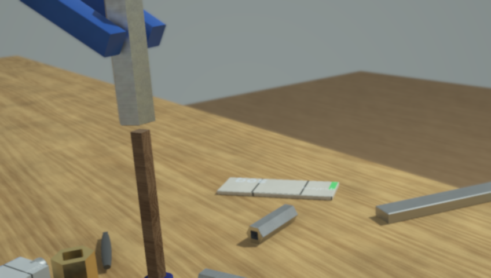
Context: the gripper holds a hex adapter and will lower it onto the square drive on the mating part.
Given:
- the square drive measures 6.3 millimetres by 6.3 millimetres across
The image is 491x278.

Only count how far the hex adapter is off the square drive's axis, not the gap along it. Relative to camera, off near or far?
Near

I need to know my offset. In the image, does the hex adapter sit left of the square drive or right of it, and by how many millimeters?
Left of it, 0.7 mm

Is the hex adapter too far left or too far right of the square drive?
left
